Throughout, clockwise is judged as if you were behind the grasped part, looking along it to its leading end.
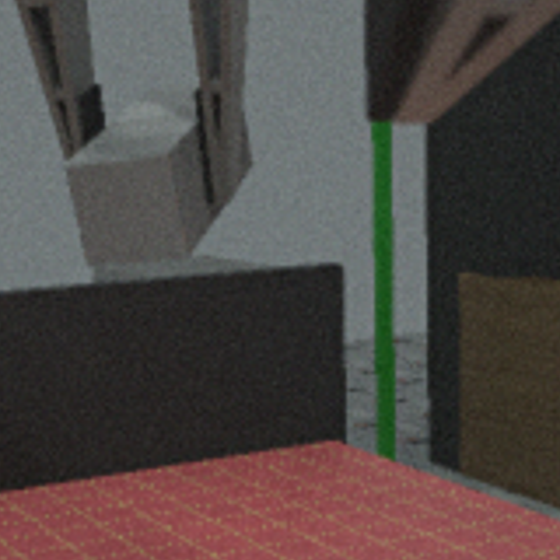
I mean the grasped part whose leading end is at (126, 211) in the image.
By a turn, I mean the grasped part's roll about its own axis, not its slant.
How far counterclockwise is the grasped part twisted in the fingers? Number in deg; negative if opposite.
-5
